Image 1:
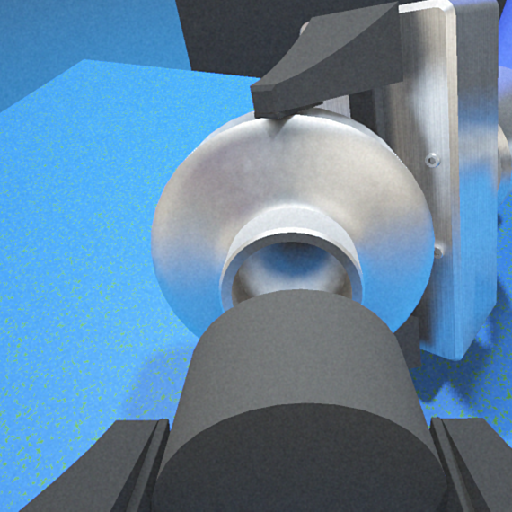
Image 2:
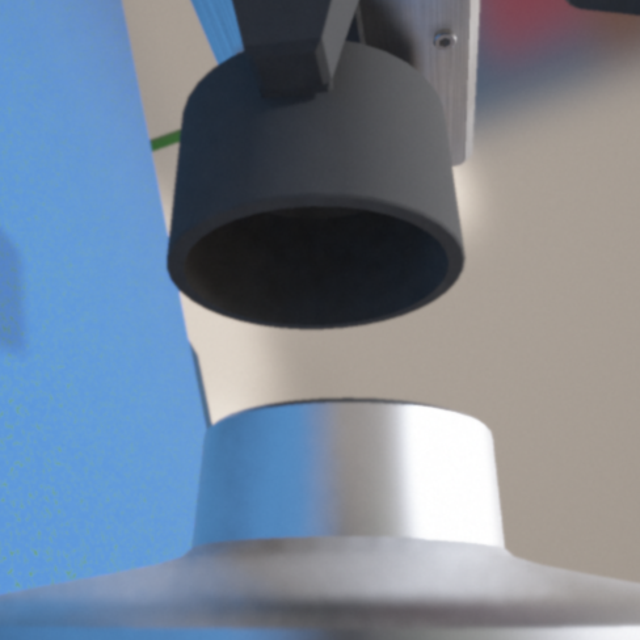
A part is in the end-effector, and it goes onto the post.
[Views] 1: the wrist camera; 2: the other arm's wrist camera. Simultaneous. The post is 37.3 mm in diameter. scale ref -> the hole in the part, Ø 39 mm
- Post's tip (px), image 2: [347, 437]
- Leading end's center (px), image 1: [297, 379]
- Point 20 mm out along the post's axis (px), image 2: [347, 300]
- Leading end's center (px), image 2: [317, 276]
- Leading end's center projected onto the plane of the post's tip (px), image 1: [298, 310]

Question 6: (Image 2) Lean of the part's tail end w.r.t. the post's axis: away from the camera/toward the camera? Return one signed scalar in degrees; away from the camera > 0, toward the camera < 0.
-1
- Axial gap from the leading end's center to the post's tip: 23.5 mm
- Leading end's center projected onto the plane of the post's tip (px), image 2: [313, 435]
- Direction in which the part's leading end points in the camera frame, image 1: [-0.04, -0.36, 0.93]
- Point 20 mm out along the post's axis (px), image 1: [290, 349]

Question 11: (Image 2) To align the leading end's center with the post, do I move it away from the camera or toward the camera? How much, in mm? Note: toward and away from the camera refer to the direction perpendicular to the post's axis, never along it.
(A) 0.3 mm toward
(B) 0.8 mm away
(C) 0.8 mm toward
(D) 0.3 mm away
B

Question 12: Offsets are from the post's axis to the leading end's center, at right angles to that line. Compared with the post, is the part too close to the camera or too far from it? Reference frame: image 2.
Too close
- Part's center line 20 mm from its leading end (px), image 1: [300, 474]
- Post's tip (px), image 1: [291, 296]
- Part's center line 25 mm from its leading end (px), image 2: [315, 143]

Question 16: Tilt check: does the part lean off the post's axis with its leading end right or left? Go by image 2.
Right

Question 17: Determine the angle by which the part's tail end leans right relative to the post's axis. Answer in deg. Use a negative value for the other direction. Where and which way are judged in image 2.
-2

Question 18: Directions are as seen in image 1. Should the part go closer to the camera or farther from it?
Closer
